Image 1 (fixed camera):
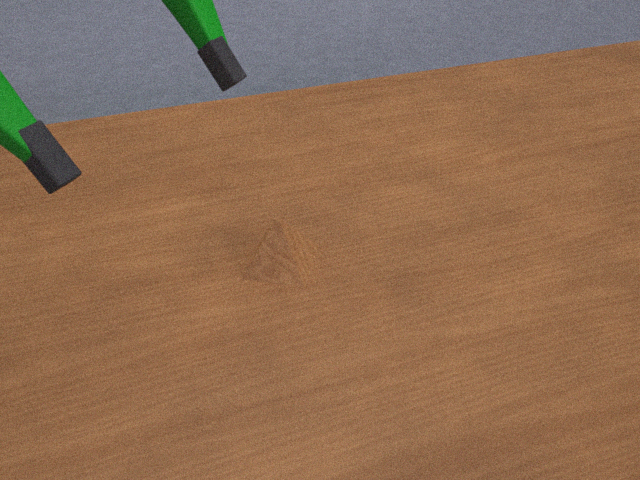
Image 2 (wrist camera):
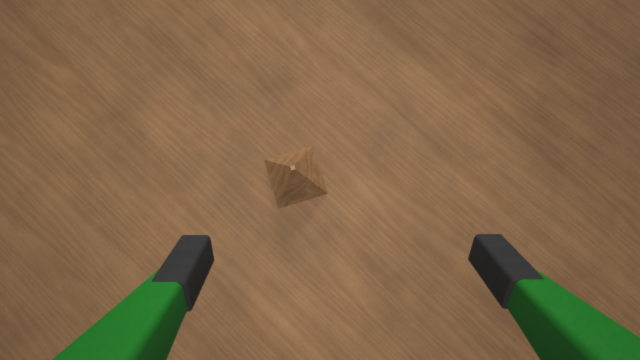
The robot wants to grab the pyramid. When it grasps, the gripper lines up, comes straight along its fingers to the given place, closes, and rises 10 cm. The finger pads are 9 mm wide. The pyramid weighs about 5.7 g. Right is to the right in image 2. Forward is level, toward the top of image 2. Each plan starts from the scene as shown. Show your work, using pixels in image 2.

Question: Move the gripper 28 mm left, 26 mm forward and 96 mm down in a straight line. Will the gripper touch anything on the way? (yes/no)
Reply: Path of the gripper's tip: (342, 247) to (286, 199)
Height above the table: 75 mm to -21 mm
After 78 mm, a finger hits the table at (370, 214).
Answer: yes

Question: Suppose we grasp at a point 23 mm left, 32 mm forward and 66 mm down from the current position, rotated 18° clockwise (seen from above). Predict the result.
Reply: Open fingertips: (219, 161) and (364, 207)
Their height above the table: 10 mm
Way in: clear.
The fingers overlap it by 8 mm from their tips.
They meet a corner or a slope.
That's too steep for friction to hold.
Answer: It slips out of the fingers as they lift.

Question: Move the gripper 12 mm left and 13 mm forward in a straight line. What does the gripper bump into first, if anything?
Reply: Path of the gripper's tip: (342, 247) to (307, 209)
Height above the table: 75 mm to 75 mm
Nothing is in the way.
Answer: Nothing

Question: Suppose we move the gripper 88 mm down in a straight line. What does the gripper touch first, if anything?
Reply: Path of the gripper's tip: (342, 247) to (329, 239)
Height above the table: 75 mm to -12 mm
After 73 mm, a finger hits the table at (406, 247).
Answer: The table
